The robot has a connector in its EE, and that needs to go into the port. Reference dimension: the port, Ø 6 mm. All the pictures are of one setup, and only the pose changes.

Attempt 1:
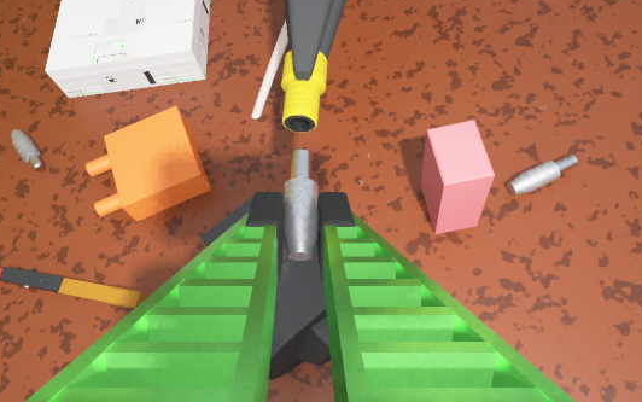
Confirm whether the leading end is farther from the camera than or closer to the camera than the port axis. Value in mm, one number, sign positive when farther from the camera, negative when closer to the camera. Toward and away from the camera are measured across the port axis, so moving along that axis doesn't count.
-3
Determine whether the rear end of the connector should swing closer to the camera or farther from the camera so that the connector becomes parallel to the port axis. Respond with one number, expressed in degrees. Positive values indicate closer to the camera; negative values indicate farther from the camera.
-4
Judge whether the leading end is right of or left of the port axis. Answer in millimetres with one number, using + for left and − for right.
-1

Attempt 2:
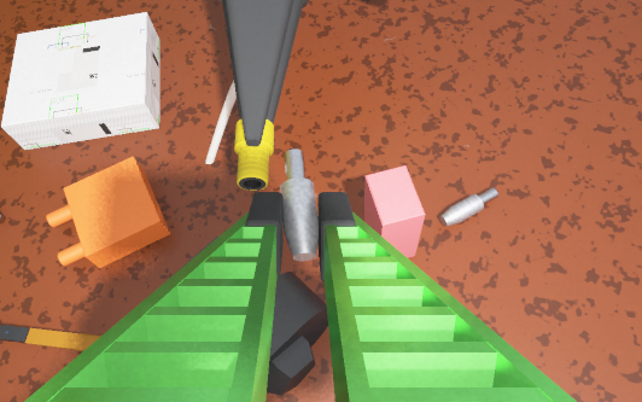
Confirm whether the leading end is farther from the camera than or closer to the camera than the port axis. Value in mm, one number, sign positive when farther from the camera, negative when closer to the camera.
-30
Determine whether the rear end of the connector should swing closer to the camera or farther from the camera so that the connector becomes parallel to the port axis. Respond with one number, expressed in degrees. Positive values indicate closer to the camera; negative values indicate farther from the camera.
-1
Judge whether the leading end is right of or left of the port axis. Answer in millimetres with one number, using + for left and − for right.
-12

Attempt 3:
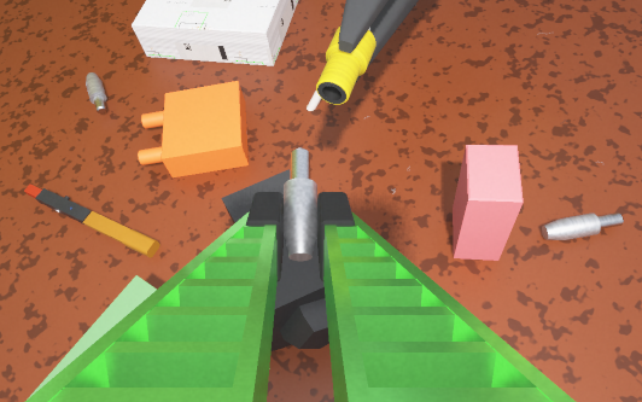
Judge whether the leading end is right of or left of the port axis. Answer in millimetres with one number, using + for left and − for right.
1

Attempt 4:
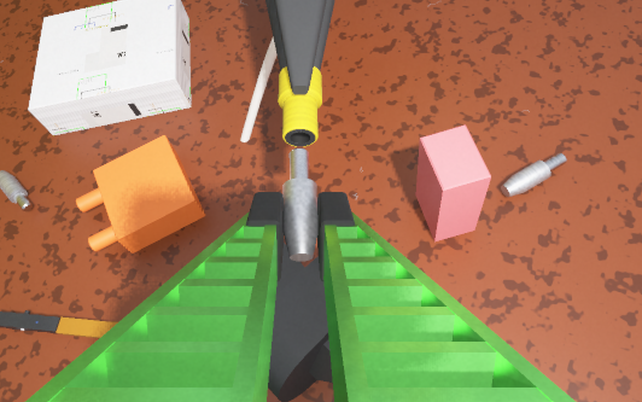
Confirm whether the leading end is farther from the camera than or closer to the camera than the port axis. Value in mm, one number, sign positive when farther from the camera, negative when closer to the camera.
-5
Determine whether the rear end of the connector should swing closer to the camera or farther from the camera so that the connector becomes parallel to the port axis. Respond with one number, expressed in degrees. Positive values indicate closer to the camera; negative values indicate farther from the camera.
1
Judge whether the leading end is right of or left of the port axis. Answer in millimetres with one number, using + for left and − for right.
0

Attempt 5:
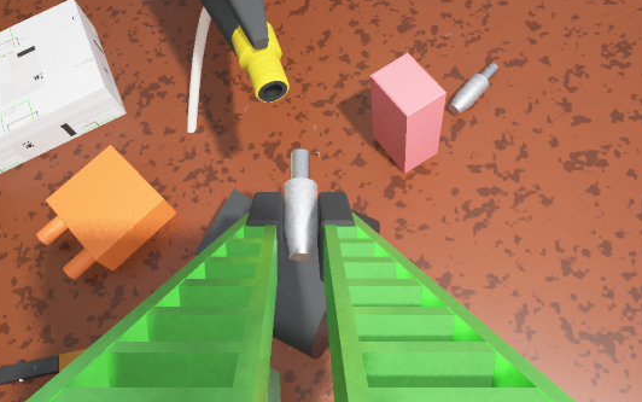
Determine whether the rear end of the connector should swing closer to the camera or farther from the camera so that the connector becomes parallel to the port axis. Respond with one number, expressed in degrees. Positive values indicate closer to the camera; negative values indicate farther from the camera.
-4
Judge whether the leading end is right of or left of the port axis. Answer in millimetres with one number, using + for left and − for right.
-2

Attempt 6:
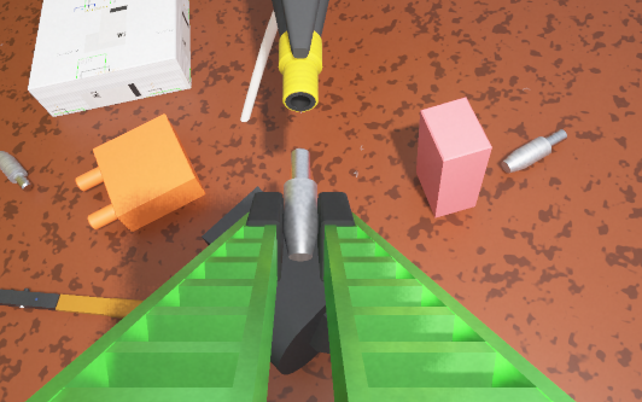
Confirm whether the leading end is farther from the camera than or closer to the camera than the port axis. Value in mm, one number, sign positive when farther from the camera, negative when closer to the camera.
0
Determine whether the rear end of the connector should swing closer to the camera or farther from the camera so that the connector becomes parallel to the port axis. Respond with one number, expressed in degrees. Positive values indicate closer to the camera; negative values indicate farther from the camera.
0
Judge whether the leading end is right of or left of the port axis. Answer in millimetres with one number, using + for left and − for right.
0

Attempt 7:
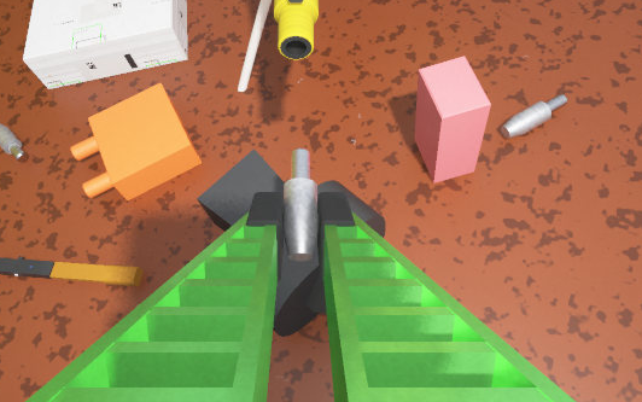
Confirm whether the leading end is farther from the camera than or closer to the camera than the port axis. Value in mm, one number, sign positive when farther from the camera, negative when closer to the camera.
9
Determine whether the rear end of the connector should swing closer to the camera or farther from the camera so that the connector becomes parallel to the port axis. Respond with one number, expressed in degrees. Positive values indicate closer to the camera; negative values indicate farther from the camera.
0
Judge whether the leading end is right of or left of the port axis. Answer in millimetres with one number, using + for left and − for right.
-1

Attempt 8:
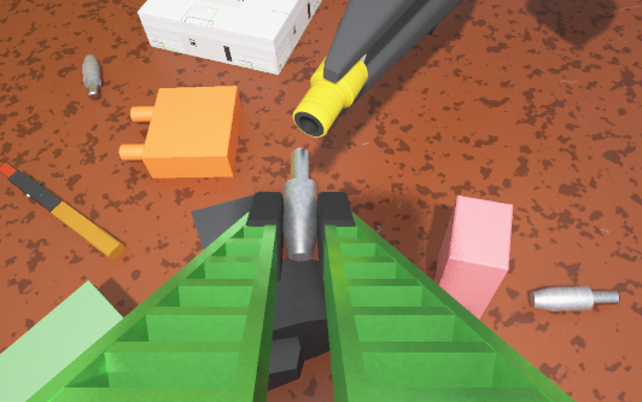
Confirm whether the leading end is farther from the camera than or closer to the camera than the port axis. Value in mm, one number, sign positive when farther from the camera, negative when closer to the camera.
8
